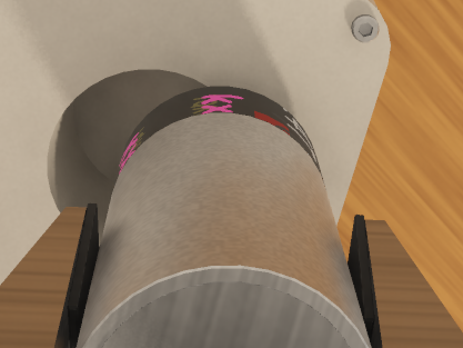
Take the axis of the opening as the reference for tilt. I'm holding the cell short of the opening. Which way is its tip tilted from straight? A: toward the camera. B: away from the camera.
B
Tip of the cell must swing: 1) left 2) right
2
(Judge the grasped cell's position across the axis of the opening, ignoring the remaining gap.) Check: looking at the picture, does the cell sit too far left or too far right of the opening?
Too far right
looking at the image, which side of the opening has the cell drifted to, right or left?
right
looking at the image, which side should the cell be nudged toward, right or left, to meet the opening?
left
